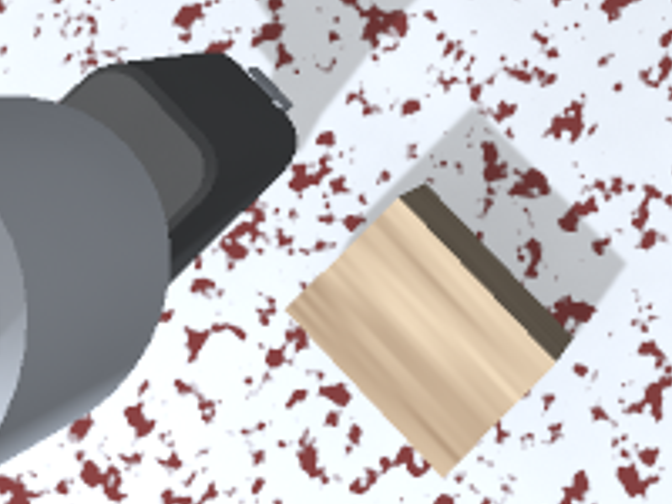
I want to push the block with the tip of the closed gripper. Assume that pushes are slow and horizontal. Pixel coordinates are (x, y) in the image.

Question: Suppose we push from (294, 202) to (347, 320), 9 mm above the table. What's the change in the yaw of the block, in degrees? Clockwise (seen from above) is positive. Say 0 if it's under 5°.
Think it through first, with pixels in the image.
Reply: In the image, it goes mostly down.
The center of mass is at (433, 324). Projected to the push's height, it's at (436, 321).
The push's line passes left of the center of mass.
Pushing down, left of the center of mass, turns it counterclockwise.
Answer: -12
